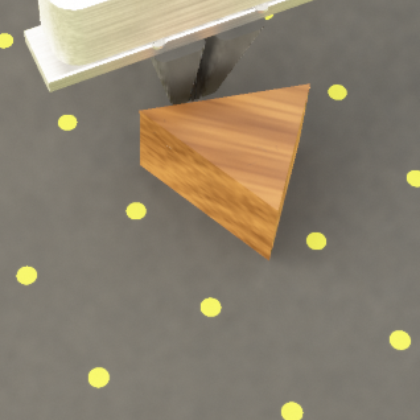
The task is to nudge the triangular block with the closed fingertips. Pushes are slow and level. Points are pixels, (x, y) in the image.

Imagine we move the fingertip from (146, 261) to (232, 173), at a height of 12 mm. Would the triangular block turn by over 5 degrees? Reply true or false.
false
